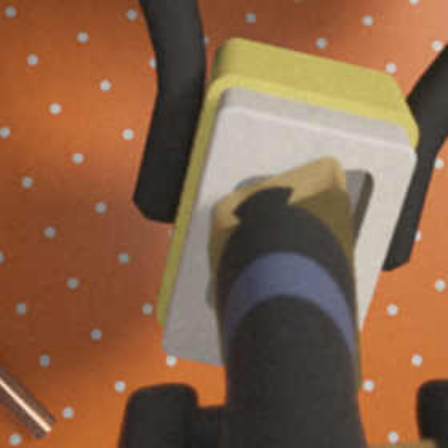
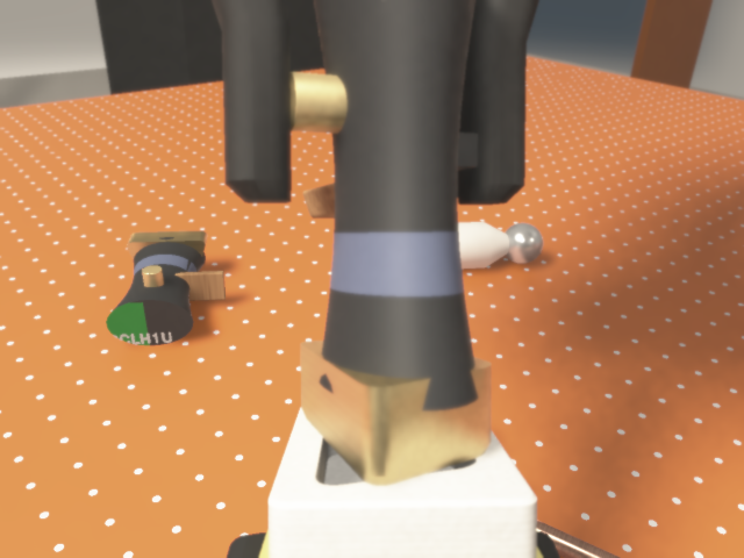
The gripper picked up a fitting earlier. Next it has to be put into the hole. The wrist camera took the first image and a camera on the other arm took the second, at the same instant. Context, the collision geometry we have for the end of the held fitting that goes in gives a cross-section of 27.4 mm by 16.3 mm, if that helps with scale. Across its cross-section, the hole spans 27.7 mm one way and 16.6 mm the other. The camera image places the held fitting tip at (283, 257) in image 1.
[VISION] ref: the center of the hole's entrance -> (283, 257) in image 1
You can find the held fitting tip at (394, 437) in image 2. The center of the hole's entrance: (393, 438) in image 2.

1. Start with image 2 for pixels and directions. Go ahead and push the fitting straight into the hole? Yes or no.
No. Roll the fitting 19° clockwise, as seen from its rear end. Then guide it straight in.
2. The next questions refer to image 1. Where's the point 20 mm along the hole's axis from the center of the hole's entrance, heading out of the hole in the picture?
(289, 358)
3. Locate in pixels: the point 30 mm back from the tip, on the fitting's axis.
(292, 427)
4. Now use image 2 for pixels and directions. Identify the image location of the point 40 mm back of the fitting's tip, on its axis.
(392, 84)
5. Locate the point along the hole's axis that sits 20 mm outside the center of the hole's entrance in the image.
(393, 265)
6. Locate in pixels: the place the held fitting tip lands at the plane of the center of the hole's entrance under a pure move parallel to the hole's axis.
(394, 438)
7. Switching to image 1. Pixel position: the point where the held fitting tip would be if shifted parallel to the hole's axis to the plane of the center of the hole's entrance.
(283, 257)
